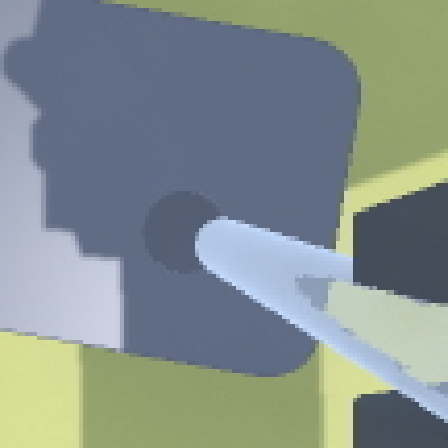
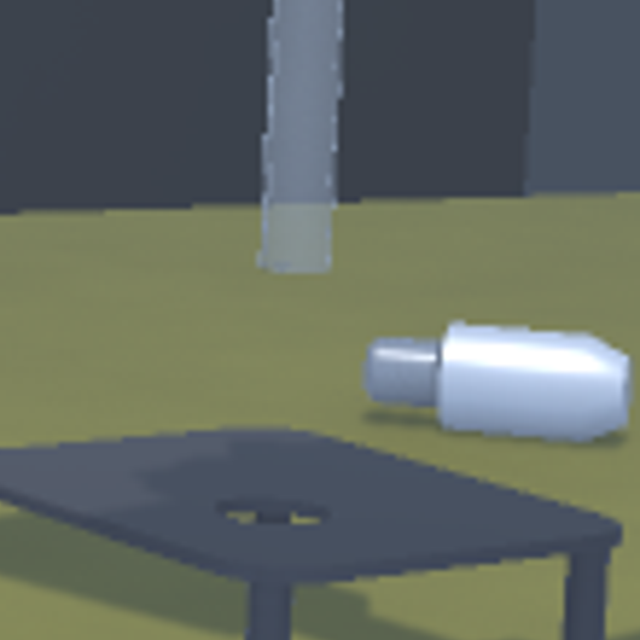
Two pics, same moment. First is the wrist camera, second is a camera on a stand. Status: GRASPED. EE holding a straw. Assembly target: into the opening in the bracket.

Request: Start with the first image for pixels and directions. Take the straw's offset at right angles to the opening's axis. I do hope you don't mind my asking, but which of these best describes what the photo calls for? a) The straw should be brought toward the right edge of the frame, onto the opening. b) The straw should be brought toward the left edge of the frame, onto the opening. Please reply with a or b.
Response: b
